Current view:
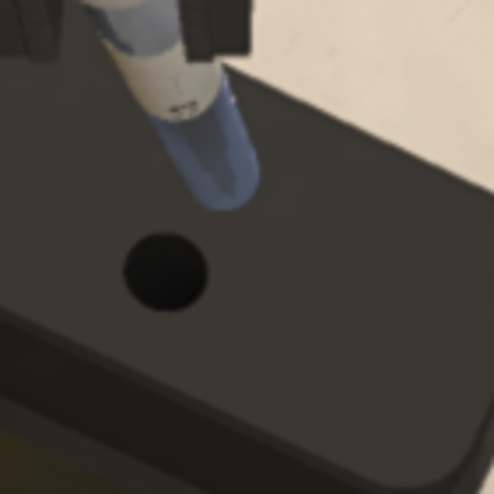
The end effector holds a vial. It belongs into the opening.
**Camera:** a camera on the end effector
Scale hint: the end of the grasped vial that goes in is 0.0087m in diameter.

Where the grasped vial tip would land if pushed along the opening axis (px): (199, 337)
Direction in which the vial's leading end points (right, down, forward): [0.02, 0.02, 1.00]
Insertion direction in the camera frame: [-0.15, 0.20, 0.97]
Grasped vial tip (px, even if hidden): (222, 175)
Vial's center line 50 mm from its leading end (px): (159, 39)
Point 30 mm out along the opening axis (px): (174, 183)
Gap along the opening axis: 53.7 mm
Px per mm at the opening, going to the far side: 6.7
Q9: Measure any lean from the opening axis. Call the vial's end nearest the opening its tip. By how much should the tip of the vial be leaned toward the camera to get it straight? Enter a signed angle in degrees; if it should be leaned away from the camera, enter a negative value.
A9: 12.0°
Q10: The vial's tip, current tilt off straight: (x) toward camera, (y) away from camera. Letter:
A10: y
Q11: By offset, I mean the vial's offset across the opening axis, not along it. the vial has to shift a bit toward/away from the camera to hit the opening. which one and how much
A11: away, 8.9 mm
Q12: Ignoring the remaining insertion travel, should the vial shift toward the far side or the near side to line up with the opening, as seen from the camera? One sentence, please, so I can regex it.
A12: It should shift toward the far side.
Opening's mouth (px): (166, 272)
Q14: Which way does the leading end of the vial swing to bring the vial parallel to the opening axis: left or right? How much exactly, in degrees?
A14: Left, 8.8°
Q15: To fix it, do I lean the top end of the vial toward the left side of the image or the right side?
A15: Right side
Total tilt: 14.8°
